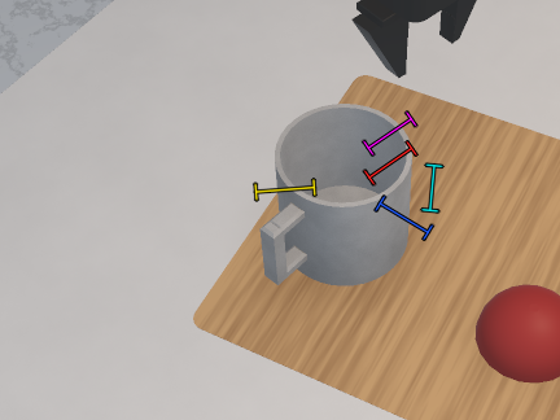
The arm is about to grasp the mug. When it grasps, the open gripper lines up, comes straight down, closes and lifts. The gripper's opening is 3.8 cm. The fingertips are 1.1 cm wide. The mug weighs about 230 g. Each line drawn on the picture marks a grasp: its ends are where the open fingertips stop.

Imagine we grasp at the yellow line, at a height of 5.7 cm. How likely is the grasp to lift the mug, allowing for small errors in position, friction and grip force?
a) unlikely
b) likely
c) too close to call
b
